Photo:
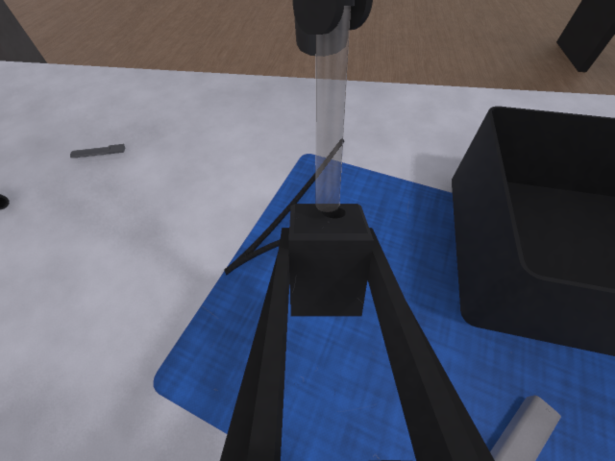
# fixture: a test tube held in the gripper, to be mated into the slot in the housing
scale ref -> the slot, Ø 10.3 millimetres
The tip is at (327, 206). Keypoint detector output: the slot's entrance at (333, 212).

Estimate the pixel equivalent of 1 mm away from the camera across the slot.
1.1
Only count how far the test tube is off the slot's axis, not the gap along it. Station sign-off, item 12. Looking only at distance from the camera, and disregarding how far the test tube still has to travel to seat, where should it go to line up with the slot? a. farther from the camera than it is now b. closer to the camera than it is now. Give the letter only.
a
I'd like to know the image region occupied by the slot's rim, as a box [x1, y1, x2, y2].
[322, 206, 345, 218]
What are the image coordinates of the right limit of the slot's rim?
(345, 213)
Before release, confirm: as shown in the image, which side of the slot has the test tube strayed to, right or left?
Left
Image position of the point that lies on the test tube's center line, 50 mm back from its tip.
(331, 69)
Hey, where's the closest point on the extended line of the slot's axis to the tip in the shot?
(334, 202)
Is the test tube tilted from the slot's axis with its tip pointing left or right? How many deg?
Right, 1.1 degrees
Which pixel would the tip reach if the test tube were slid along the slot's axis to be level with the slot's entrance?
(326, 216)
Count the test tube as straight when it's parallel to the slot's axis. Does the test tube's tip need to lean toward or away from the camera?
It needs to lean toward the camera.
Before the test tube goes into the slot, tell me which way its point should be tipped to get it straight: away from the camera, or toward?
Toward
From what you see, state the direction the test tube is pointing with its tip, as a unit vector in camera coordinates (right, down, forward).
[0.02, 0.82, 0.58]
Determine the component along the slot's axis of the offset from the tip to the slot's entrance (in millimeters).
5 mm
